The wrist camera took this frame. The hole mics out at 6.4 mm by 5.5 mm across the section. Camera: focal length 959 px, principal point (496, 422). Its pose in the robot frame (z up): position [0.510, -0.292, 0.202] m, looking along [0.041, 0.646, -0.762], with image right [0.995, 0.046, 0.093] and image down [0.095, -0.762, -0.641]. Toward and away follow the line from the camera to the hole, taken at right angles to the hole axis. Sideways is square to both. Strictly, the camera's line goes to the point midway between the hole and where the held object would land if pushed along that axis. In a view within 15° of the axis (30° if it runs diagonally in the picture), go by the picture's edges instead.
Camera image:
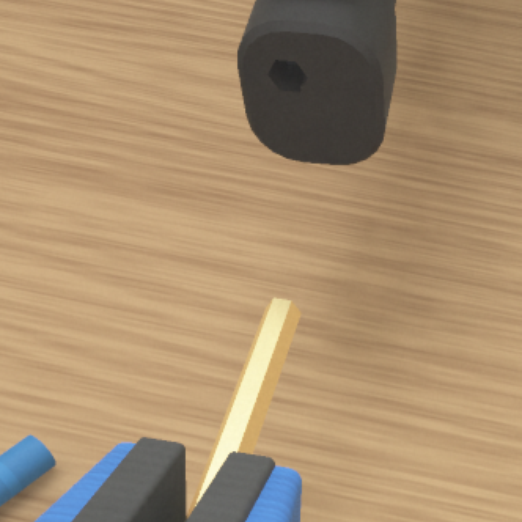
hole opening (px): (287, 76)
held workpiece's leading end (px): (284, 308)
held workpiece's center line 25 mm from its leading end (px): (241, 426)
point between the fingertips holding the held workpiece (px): (207, 515)
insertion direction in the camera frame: [0.05, -0.81, 0.58]
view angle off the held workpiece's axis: 48.5 deg
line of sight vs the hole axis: 37.1 deg
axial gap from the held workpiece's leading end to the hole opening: 24.7 mm
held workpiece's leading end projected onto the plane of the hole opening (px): (309, 207)

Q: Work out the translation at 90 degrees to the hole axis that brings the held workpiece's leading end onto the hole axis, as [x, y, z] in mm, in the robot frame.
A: [-1.5, -2.1, 27.0]

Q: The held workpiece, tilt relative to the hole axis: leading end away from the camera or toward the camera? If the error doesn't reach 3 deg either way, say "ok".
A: ok

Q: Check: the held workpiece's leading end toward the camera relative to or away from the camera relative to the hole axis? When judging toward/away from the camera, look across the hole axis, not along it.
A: away

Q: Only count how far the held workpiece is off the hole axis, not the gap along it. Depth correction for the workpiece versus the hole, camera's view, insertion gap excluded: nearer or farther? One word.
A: nearer

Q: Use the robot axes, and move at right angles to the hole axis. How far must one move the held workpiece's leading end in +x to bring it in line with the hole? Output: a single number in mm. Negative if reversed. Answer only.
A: -1.5

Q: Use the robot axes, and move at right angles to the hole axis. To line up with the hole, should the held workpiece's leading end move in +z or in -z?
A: +z

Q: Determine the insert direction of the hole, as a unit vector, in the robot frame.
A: [0.00, 1.00, 0.08]

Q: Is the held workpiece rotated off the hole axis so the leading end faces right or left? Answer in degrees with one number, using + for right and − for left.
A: 4.5
